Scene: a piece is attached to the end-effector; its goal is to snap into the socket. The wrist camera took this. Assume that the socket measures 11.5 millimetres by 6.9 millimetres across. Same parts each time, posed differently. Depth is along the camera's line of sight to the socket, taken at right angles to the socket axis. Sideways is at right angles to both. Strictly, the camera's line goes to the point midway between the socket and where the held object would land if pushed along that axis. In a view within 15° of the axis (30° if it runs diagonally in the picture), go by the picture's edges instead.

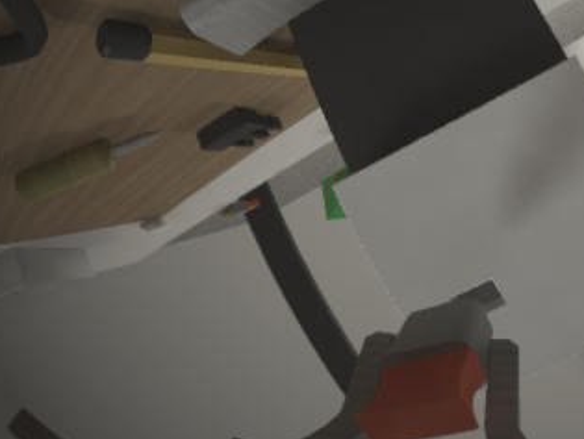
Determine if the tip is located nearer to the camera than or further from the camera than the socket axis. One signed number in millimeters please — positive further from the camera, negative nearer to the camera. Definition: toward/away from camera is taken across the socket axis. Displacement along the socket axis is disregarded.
-2.7

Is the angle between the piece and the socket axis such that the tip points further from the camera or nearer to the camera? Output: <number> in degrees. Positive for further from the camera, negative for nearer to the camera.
-2.9

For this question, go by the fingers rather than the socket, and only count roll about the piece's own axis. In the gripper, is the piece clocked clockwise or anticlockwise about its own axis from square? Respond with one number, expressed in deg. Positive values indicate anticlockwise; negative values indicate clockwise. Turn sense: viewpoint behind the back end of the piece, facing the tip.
19.7

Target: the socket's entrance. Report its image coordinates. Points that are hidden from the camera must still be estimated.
[477, 301]

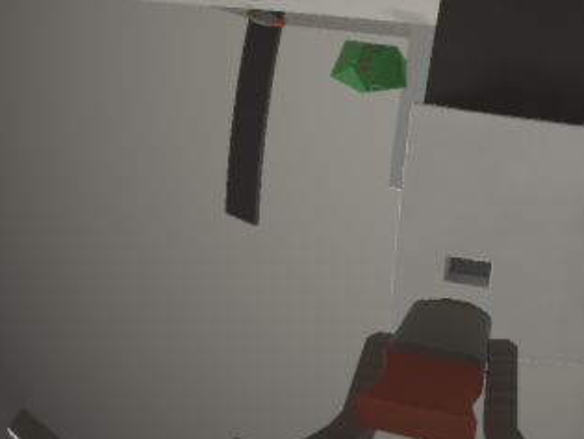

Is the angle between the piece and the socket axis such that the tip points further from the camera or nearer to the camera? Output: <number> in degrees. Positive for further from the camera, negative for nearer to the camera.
0.0

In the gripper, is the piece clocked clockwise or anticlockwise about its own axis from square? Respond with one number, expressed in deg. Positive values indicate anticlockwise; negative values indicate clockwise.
-8.7

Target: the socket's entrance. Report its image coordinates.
[467, 271]

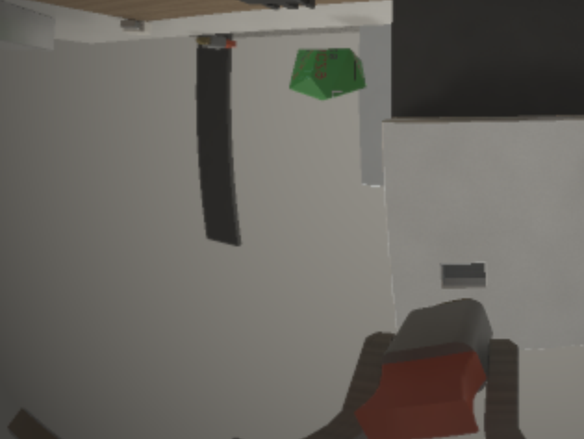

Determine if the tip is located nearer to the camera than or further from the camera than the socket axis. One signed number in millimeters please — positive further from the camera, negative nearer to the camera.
-3.5

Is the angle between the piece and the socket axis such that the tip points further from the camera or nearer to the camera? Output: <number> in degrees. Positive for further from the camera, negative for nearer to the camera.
2.4

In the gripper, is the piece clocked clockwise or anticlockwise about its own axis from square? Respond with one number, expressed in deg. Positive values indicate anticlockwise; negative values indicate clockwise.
15.2

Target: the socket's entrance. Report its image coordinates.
[463, 275]

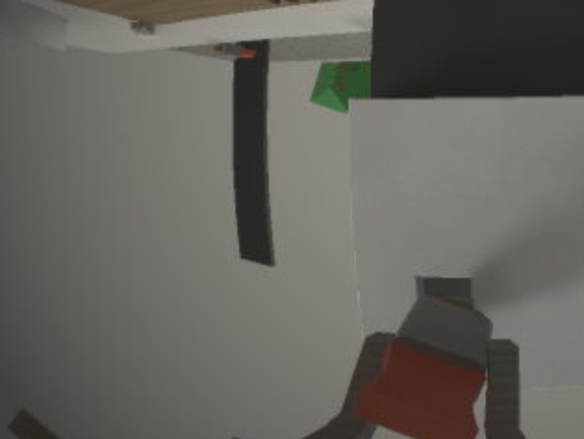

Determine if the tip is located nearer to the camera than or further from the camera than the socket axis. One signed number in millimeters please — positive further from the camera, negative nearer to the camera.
1.6

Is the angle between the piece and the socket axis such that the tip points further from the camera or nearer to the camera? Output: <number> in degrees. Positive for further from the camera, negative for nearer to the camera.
0.0

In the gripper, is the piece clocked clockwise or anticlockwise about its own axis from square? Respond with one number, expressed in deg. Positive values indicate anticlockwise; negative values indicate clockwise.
-20.2

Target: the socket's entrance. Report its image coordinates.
[444, 292]

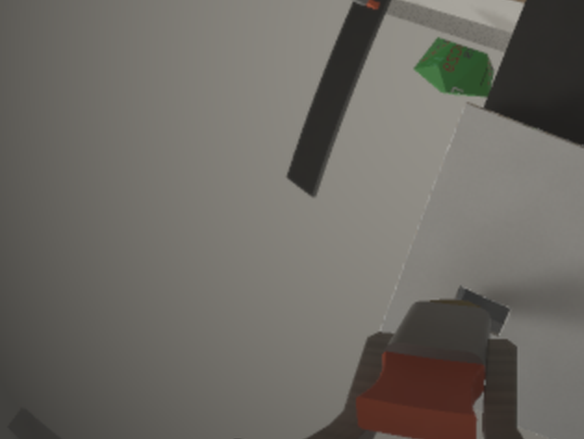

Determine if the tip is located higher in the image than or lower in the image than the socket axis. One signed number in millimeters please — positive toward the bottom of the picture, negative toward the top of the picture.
-1.8

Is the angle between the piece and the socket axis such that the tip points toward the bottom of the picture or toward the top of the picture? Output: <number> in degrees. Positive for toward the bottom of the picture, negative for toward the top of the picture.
-5.0

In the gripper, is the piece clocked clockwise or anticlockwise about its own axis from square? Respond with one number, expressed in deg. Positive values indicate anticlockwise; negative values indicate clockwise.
-4.7

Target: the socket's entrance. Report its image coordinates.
[479, 311]

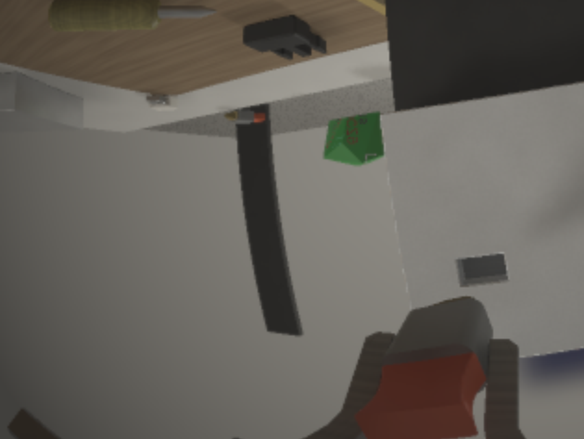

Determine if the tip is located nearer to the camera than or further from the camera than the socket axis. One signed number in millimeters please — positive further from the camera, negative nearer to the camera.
5.2

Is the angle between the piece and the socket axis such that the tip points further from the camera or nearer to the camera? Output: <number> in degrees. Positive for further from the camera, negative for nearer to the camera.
-6.3

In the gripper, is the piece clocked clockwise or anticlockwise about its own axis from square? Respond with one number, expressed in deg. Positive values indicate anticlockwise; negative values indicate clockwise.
15.6

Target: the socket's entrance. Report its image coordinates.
[482, 270]

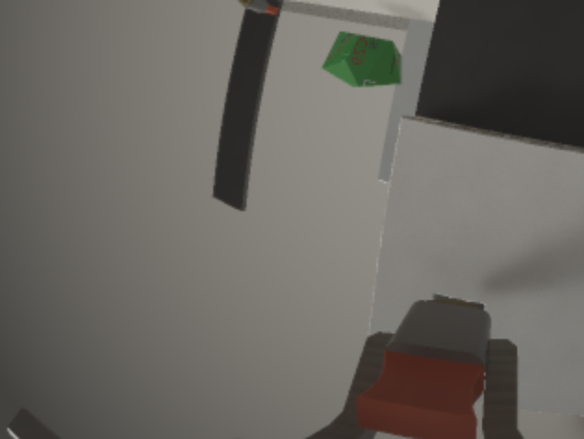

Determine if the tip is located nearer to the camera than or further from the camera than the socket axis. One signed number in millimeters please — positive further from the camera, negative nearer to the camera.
-4.2

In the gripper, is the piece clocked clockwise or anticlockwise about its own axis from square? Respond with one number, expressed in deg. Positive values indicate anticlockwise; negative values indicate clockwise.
-6.2

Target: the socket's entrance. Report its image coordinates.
[457, 313]

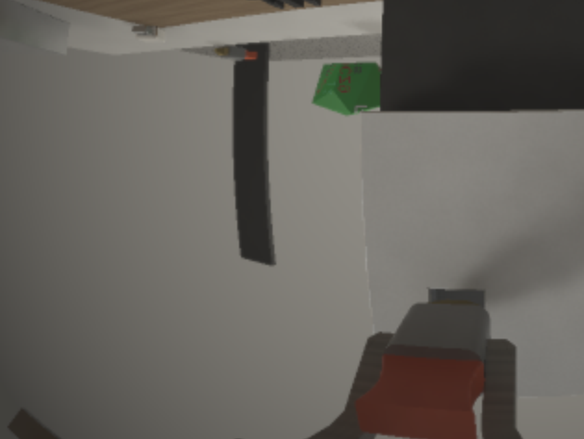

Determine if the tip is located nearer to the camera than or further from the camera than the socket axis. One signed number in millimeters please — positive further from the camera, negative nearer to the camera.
0.0

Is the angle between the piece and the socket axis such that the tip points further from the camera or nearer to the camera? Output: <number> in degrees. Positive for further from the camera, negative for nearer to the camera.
0.0

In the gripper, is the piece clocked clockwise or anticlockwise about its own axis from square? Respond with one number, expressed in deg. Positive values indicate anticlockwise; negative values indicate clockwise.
0.0

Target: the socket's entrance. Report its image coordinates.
[457, 304]
